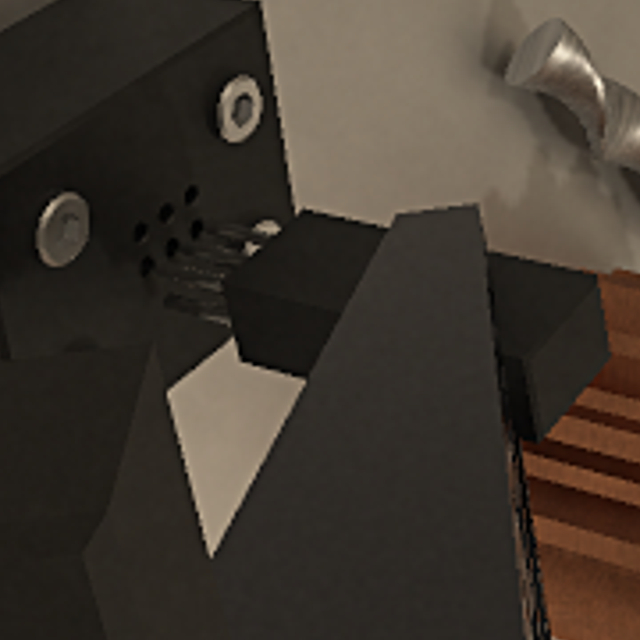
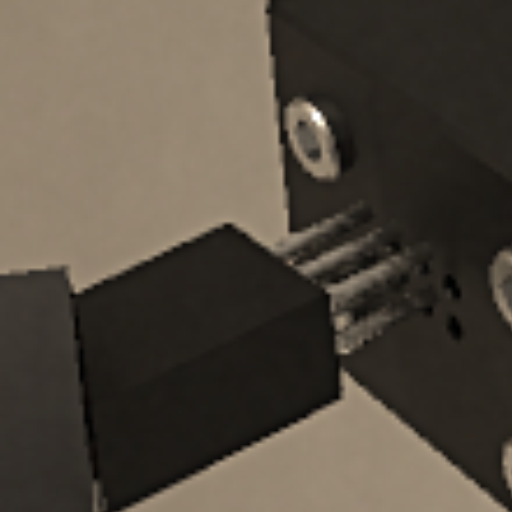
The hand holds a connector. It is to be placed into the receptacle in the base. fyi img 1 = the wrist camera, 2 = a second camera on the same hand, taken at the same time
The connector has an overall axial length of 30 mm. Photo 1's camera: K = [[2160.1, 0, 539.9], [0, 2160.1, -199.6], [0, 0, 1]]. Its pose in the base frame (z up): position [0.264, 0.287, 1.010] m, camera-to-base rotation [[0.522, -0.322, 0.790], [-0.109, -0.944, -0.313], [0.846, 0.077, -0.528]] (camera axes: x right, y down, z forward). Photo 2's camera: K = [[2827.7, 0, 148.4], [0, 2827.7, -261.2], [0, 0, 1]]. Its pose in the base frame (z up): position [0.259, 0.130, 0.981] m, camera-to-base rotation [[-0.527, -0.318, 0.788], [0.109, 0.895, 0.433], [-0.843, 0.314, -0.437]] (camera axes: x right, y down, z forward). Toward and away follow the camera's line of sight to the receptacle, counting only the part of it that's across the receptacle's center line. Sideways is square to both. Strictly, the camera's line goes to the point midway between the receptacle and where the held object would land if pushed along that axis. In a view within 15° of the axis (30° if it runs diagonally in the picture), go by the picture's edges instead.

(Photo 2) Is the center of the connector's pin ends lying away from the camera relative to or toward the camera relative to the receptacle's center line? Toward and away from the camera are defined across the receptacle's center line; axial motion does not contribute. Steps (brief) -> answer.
Photo 2: leading end at (400, 252), receptacle at (421, 283)
Photo 1: leading end at (189, 263), receptacle at (170, 230)
Let g be the gap along the axis, d the offset away from photo 2's camera, and s the offset downward in photo 2
s ≈ -1.8 mm
In photo 2 it looks 0.3 mm out along the axis: 0.89 g + 0.45 d = 0.3
In photo 1 it looks 1.7 mm across the axis (down is positive): -0.98 d - 0.19 s = 1.7
Solving: g = 1.0 mm, d = -1.4 mm
So: Toward
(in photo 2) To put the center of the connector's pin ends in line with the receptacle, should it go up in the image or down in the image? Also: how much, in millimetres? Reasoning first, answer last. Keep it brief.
Leading end at (400, 252), receptacle at (421, 283)
Gap along the axis ≈ 1.0 mm
Pushed straight in, it lands at (416, 244)
Its miss has a component of 37.4 px up in the image
Scale that way ≈ 20.28 px/mm
Offset = 37.4 / 20.28 = 1.8 mm
So: Down, 1.8 mm
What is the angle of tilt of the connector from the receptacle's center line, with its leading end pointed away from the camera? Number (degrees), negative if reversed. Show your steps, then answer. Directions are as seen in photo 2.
If it were straight, the connector would be seen about 64° from end-on
It's seen about 64° from end-on
Its back end leans 64 - 64 = 0°
So: 0
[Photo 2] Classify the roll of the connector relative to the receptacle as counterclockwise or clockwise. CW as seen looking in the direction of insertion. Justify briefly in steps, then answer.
Across its leading end, its midline runs from (396, 224) to (404, 279)
Matched to the receptacle, that would run from (398, 225) to (402, 278)
So it's rolled about 4° counterclockwise
So: Counterclockwise
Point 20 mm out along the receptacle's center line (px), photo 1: (416, 290)
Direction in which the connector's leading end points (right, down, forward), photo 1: [-0.85, -0.08, 0.53]
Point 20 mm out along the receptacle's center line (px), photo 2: (84, 451)
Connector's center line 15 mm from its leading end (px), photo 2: (147, 375)
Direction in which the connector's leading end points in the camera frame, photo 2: [0.84, -0.31, 0.44]
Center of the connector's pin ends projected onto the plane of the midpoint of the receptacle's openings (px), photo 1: (177, 260)
